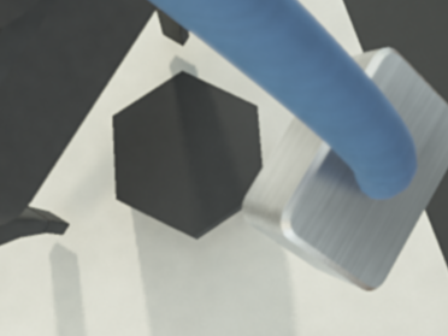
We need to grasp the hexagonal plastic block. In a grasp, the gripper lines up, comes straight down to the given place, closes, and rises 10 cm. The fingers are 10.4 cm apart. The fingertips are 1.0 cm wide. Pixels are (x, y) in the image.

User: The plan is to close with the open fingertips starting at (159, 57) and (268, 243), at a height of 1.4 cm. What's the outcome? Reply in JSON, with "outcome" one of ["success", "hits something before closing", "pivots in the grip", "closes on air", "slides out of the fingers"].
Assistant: {"outcome": "success"}
